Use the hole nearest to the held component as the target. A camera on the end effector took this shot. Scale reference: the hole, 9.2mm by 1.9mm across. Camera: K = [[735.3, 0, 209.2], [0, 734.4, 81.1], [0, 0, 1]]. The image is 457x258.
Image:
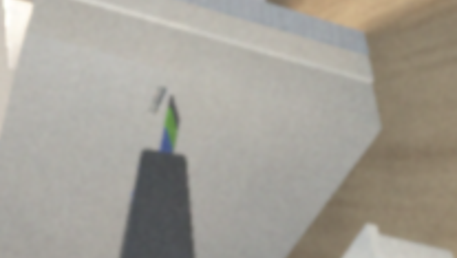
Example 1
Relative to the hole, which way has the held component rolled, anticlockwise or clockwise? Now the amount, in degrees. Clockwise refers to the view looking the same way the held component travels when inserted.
anticlockwise, 30°
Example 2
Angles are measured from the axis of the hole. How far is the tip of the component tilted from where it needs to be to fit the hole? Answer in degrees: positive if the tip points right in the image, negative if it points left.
+5°
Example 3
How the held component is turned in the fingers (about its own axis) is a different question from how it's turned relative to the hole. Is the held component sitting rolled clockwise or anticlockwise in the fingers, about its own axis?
anticlockwise
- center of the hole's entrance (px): [157, 101]
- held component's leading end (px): [175, 107]
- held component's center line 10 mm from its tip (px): [169, 139]
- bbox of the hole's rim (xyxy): [147, 86, 167, 115]
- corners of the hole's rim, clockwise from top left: [159, 86], [167, 88], [155, 115], [147, 113]
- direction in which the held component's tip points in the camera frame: [0.10, -0.67, 0.74]
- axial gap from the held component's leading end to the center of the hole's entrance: 2.3 mm
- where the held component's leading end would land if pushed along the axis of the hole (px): [175, 100]
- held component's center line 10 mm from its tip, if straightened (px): [173, 139]
